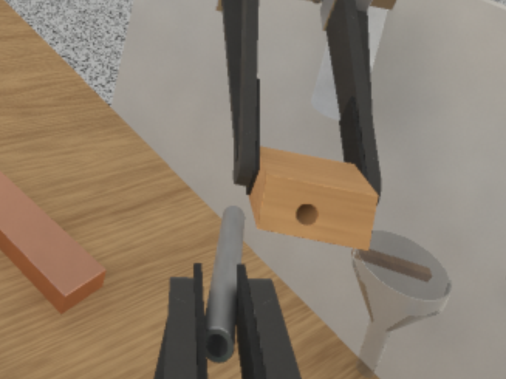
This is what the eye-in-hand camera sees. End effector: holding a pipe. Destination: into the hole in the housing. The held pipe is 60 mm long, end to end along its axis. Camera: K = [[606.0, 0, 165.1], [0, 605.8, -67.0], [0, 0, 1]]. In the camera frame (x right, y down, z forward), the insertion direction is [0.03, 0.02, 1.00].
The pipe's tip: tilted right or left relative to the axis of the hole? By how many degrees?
6° right
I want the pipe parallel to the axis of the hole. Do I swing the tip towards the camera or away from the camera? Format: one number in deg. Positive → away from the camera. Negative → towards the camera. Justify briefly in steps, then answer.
Tip at [233, 217]
50 mm back along its center line: [221, 315]
If it were straight, that would be at [255, 334]
The difference has a component of 26.4 px towards the camera
At about 5.32 px/mm, that's 26.4 / 5.32 = 5.0 mm
Its tail end leans asin(5.0 / 50) = 6° that way, so its tip points away from the camera
So: -6
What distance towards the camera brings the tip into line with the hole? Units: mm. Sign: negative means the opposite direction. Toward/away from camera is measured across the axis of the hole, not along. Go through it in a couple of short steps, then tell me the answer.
Tip at [233, 217], hole at [307, 215]
Gap along the axis ≈ 28.0 mm
Pushed straight in, it lands at [226, 177]
Its miss has a component of 60.1 px towards the camera
Scale that way ≈ 3.18 px/mm
Offset = 60.1 / 3.18 = 18.9 mm
So: -18.9
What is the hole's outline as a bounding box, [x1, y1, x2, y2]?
[296, 204, 317, 225]
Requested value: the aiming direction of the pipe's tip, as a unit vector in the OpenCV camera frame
[0.16, 0.08, 0.98]
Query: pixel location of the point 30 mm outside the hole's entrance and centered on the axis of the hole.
[329, 264]
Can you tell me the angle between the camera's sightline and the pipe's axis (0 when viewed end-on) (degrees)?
20
